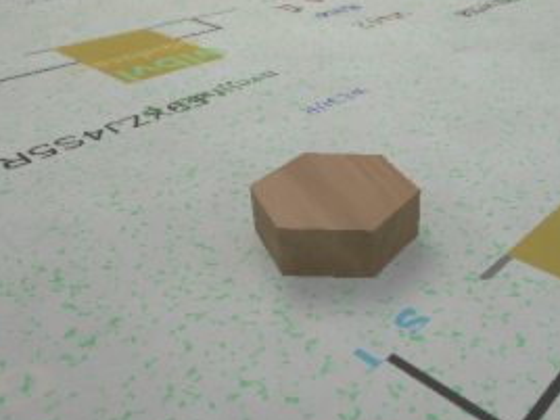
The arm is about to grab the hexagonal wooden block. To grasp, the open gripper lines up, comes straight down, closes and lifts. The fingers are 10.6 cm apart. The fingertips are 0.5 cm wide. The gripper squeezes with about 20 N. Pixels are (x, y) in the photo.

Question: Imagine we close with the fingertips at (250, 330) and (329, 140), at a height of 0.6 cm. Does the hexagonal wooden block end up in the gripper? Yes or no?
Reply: Yes
